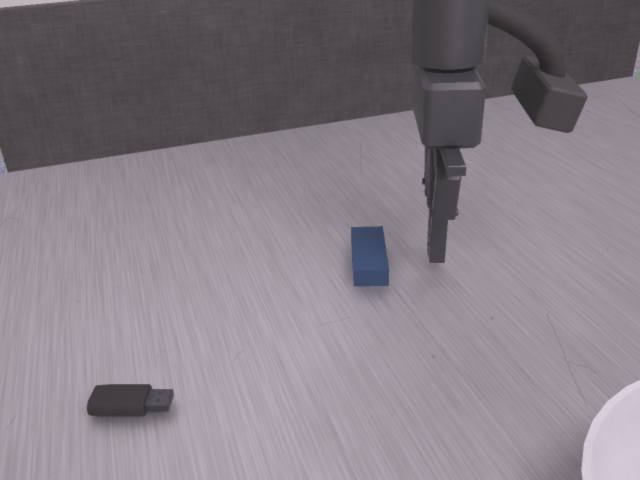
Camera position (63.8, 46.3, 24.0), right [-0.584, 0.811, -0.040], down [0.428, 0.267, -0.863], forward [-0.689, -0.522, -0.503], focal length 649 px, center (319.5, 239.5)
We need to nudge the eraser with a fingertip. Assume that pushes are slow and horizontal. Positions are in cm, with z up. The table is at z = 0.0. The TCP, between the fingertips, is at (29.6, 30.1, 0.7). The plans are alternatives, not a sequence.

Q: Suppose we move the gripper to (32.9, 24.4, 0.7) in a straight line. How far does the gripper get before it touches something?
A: About 2.9 cm

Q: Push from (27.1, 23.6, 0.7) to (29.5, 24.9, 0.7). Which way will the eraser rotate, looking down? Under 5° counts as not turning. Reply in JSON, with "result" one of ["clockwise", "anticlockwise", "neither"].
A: {"result": "neither"}

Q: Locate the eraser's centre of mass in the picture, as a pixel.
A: (368, 254)

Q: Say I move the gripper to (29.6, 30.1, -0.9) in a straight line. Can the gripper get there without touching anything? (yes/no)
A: no

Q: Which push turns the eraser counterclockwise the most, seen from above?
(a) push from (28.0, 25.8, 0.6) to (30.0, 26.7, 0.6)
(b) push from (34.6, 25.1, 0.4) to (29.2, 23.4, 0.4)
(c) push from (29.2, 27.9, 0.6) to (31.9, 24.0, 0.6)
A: (c)

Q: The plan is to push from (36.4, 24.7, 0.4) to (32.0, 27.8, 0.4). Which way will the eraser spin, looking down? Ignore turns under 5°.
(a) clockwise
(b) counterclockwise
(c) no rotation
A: b

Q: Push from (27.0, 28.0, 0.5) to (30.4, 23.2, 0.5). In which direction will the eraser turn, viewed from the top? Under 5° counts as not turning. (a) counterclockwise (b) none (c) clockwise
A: a

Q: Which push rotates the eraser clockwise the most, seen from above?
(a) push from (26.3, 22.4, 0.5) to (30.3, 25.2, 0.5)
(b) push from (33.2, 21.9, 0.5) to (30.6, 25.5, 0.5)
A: (b)

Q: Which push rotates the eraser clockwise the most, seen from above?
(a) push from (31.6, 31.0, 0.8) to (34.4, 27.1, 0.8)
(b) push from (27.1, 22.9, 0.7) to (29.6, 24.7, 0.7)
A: (a)

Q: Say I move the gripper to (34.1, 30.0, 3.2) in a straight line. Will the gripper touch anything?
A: No

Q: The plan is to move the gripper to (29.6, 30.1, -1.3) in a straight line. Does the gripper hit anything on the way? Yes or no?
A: Yes
